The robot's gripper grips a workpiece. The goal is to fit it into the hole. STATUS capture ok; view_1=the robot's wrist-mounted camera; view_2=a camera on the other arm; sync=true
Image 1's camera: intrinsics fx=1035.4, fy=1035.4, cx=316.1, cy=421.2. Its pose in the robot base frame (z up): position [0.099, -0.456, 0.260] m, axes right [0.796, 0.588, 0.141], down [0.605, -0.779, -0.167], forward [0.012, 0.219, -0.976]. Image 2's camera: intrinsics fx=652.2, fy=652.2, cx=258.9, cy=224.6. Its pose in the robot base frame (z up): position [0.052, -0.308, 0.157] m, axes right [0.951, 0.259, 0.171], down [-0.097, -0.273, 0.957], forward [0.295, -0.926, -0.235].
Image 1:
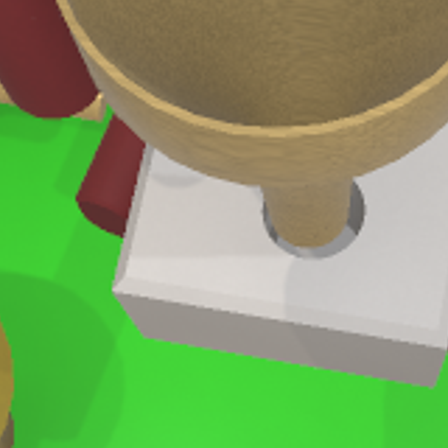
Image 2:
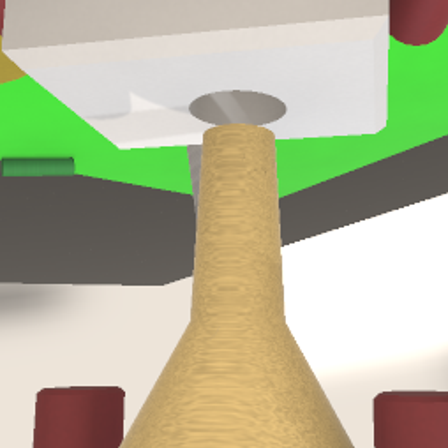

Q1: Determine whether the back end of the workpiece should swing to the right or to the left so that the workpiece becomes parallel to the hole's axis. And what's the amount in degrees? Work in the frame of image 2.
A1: 0°
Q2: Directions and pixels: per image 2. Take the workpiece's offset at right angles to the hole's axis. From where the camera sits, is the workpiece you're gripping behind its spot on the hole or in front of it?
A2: Behind
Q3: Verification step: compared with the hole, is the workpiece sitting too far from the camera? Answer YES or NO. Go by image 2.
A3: YES
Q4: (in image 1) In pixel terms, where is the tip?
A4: (309, 211)
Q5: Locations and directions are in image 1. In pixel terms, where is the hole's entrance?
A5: (313, 210)
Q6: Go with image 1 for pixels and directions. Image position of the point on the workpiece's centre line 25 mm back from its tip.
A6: (301, 129)
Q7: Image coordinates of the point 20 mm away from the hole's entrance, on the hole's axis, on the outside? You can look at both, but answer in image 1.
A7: (308, 149)
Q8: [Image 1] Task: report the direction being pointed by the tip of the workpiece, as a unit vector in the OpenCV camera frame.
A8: [0.03, 0.20, 0.98]
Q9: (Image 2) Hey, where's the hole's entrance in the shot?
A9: (237, 110)
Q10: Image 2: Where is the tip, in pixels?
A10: (238, 136)
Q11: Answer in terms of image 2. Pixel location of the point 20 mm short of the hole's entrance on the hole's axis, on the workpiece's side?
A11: (237, 235)
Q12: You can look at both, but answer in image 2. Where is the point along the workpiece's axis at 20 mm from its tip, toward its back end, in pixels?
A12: (238, 261)
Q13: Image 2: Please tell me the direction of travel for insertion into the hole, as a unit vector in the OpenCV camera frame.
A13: [0.00, -0.98, 0.20]
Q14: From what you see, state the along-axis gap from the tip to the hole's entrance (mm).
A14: 3.7 mm
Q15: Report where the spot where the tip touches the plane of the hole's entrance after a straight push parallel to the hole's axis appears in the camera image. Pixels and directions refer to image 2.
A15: (239, 114)
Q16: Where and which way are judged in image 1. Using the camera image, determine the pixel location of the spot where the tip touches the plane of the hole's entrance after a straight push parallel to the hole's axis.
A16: (310, 220)
